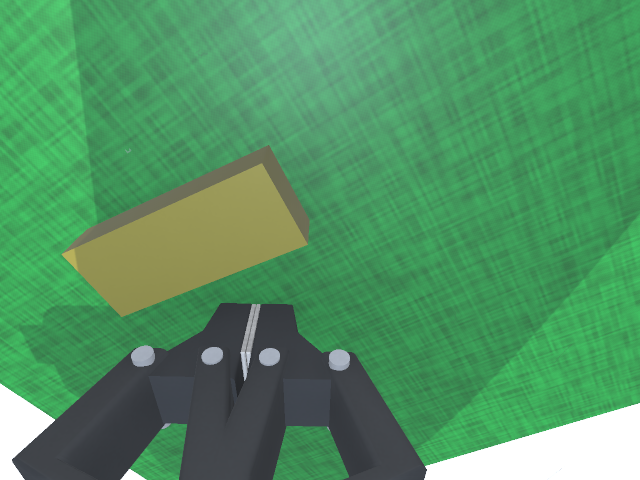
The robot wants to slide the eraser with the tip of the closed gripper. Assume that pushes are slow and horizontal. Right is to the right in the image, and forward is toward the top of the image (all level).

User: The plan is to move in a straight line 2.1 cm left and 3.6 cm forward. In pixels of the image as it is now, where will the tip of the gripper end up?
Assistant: (152, 209)

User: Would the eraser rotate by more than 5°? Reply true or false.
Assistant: true

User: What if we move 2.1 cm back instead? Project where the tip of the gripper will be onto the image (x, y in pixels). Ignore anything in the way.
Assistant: (263, 377)
